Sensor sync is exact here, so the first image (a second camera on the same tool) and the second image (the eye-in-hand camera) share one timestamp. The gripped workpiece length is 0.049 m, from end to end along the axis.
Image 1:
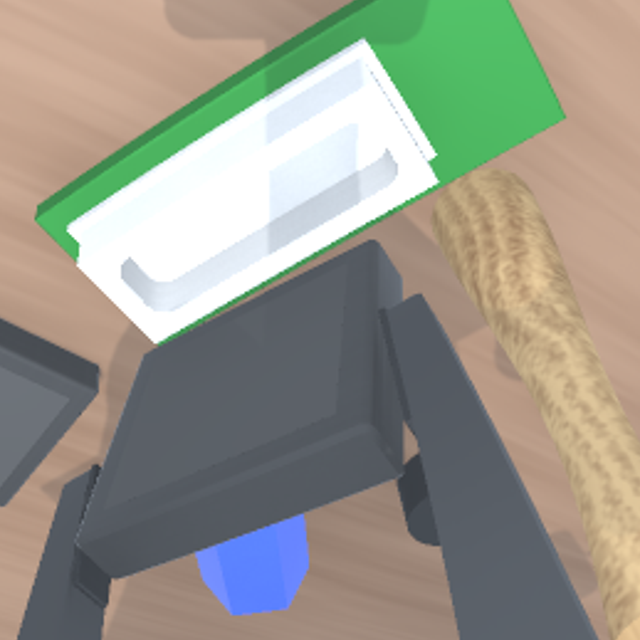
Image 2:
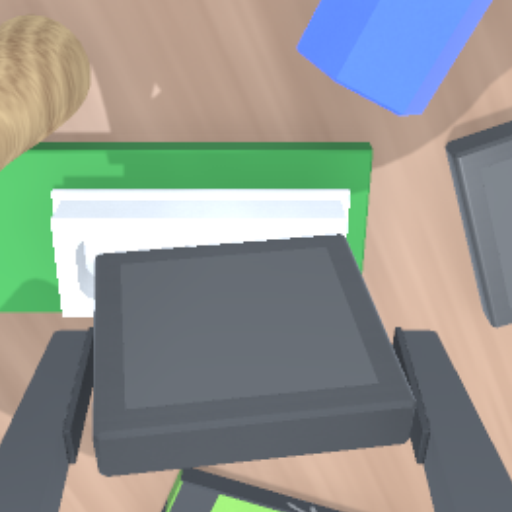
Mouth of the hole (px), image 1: [255, 222]
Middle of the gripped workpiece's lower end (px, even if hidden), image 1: [266, 318]
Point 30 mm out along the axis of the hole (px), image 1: [272, 323]
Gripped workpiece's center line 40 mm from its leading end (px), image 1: [235, 473]
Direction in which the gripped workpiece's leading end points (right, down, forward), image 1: [0.14, -0.60, 0.78]
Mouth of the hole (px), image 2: [200, 269]
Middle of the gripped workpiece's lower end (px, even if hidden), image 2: [222, 262]
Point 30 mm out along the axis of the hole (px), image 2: [194, 337]
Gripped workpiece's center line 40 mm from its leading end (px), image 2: [250, 403]
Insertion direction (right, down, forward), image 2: [0.00, -0.49, 0.87]
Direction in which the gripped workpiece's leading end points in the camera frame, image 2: [-0.13, -0.63, 0.76]
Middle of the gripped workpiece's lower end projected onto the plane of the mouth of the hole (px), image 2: [223, 232]
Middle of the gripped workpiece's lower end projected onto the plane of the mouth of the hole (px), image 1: [258, 268]

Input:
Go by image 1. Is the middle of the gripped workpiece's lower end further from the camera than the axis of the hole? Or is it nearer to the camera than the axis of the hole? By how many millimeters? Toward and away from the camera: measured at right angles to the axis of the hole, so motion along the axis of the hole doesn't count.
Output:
Further, 10.7 mm

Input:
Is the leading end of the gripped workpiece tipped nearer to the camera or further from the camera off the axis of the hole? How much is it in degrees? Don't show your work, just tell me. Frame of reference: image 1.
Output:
Further, 6°

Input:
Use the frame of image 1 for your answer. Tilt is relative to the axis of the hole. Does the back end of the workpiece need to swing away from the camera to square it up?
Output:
Yes

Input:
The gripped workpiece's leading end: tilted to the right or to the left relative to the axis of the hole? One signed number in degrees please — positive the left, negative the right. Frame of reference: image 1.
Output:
-11

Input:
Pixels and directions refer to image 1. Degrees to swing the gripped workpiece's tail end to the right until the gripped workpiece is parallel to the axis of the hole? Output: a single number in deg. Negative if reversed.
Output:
+11

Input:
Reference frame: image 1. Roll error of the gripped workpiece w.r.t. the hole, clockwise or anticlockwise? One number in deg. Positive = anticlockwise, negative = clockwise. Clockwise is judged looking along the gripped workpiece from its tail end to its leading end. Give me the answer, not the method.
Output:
+1

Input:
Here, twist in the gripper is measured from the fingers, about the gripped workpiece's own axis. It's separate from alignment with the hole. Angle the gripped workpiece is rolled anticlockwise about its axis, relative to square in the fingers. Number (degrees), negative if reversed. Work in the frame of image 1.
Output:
0

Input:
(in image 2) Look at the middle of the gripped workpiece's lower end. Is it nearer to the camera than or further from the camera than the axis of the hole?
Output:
Nearer

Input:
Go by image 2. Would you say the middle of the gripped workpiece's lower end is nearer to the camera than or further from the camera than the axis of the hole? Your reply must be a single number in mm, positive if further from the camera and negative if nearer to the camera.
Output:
-9.6

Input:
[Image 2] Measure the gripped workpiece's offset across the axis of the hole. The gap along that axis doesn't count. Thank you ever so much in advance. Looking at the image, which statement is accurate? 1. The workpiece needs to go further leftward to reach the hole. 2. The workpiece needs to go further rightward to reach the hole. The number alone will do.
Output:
1

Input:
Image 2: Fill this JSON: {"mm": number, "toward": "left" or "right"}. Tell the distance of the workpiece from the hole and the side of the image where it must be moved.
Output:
{"mm": 4.6, "toward": "left"}
